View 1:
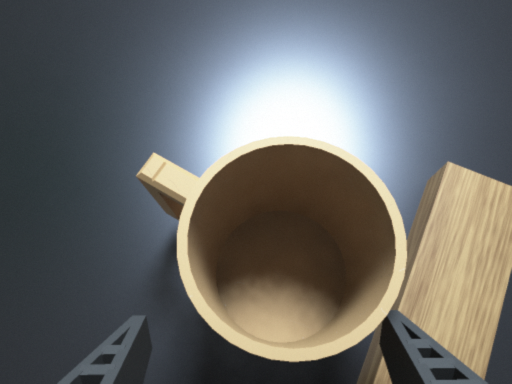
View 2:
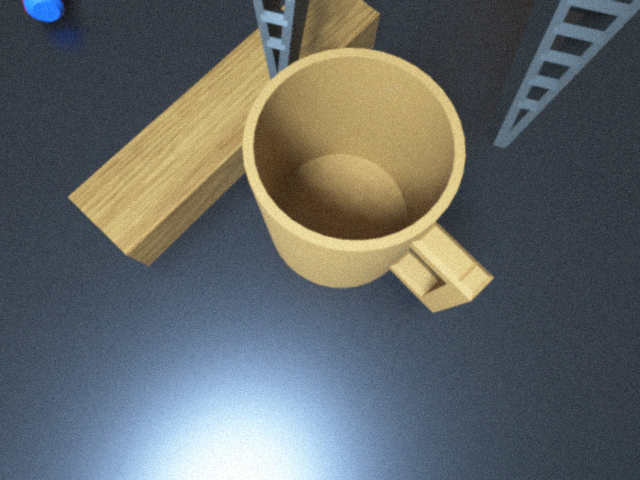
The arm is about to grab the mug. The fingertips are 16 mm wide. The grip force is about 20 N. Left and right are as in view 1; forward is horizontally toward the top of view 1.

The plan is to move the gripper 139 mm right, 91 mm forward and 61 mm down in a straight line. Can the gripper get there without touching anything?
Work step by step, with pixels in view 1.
Path of the gripper's tip: (264, 329) to (498, 166)
Height above the table: 59 mm to -2 mm
After 21 mm, a finger hits the mug at (196, 286).
Answer: No.
